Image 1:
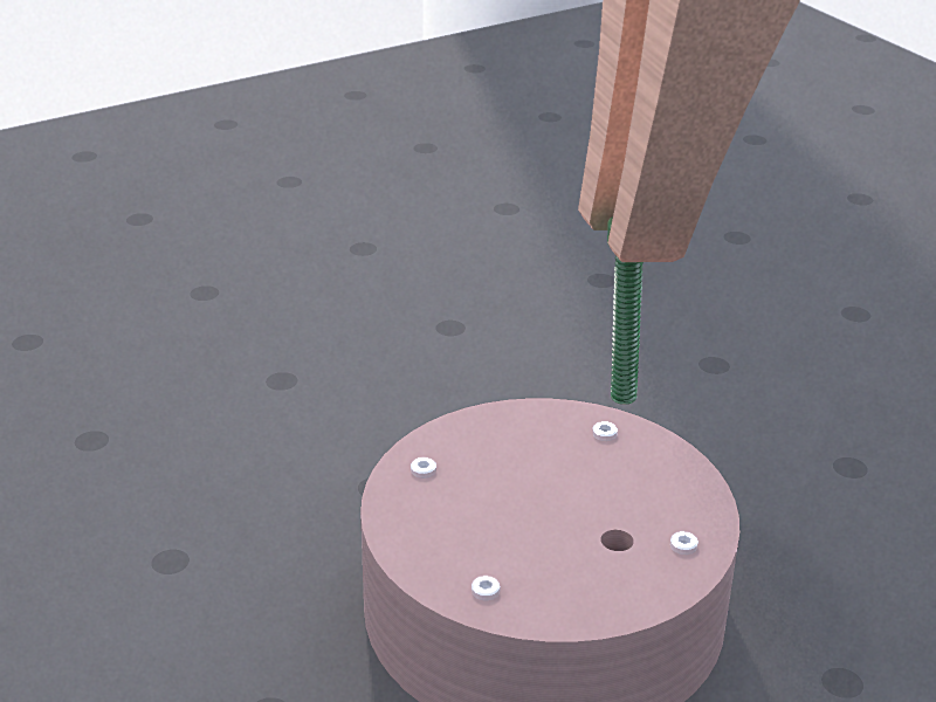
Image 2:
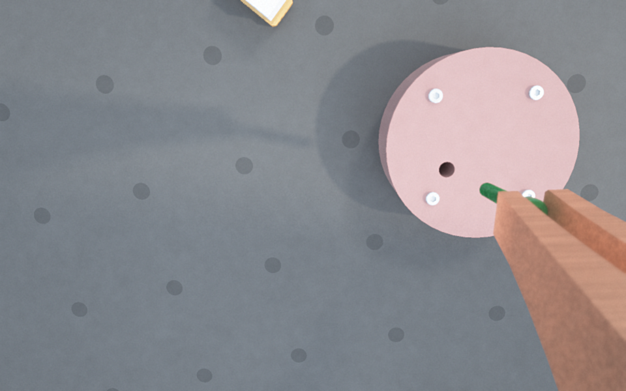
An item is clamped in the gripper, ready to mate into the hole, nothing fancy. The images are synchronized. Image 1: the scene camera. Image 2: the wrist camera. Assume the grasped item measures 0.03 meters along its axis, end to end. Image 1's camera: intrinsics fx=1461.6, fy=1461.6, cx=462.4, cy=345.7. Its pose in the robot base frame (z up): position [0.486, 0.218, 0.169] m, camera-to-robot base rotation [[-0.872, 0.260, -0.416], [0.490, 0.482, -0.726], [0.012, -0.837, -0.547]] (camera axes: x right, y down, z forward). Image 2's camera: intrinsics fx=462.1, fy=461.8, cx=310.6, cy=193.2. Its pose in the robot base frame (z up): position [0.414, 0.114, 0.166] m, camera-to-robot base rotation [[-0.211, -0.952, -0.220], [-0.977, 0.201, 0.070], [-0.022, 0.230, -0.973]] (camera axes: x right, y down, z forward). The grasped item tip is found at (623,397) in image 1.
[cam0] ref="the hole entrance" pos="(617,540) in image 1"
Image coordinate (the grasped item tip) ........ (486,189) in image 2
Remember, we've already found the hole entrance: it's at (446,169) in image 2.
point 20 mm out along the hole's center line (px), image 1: (626,436)
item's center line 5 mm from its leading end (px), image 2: (492,192)
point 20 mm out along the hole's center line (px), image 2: (465,182)
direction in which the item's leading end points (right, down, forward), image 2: [0.06, -0.17, 0.98]
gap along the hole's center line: 24 mm
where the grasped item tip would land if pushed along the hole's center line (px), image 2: (460,172)
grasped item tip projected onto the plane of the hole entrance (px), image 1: (612,521)

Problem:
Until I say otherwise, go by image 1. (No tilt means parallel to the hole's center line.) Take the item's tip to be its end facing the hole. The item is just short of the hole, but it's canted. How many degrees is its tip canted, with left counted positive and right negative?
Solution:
-2°

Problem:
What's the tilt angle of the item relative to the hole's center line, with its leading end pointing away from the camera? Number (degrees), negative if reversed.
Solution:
3

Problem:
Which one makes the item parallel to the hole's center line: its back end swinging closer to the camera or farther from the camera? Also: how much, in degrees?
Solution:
farther, 3°

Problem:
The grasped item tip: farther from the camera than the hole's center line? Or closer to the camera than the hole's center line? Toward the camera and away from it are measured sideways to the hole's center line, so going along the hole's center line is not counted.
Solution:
farther
